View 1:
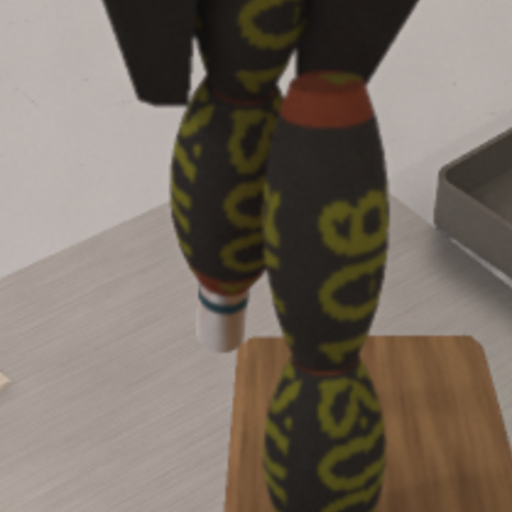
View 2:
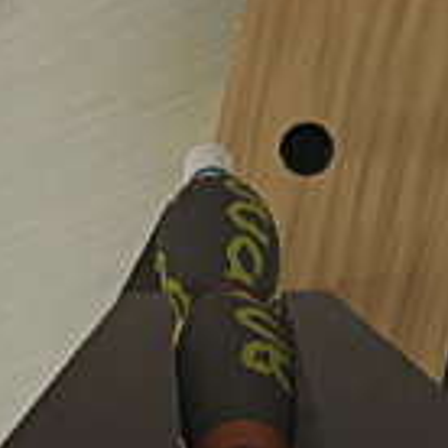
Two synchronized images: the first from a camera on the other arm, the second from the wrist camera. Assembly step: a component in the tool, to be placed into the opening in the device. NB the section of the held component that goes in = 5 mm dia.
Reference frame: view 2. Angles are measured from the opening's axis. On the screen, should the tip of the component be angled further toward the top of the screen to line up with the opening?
No
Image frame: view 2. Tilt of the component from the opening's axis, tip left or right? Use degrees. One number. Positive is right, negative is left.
-4
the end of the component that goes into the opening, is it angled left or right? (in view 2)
left
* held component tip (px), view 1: (220, 336)
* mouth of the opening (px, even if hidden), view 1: (319, 419)
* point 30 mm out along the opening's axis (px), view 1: (320, 155)
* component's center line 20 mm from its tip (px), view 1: (233, 178)
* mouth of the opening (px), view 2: (307, 149)
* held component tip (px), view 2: (208, 164)
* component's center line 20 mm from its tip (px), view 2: (219, 258)
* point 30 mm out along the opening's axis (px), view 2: (322, 187)
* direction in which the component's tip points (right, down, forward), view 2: [-0.01, -0.52, 0.86]
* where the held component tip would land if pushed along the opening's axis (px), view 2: (210, 150)
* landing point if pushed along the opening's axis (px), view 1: (226, 431)
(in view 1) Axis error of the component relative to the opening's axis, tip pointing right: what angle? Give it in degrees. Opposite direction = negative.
-7
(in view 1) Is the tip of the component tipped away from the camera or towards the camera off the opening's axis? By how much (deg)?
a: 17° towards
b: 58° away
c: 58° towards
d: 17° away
d
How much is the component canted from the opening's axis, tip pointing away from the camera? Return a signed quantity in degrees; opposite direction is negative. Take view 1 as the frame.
17
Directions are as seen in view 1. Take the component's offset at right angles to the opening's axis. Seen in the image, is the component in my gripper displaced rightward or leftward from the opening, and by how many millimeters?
Leftward, 10.6 mm
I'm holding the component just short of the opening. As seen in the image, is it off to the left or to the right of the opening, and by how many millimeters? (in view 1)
To the left, 10.6 mm
